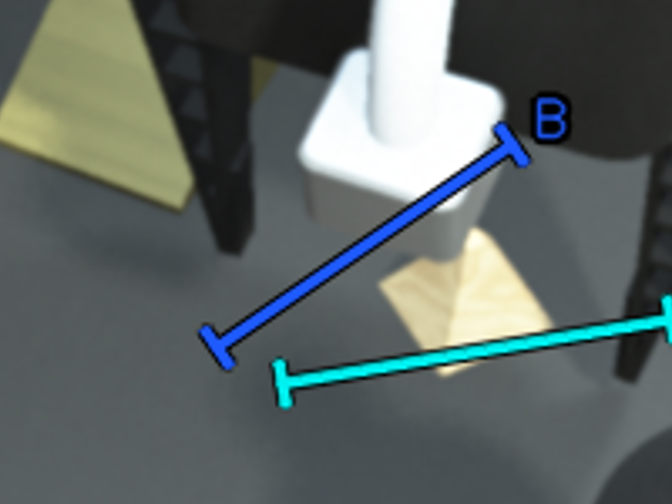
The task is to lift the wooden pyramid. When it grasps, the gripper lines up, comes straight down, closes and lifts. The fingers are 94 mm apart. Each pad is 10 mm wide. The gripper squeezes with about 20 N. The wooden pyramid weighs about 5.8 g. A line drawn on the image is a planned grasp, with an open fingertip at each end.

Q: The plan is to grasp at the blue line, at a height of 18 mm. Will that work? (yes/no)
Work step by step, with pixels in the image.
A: Open fingertips: (216, 347) and (511, 144)
Way in: clear.
Between the pads: nothing. They close 7 mm to the side of it.
Answer: no
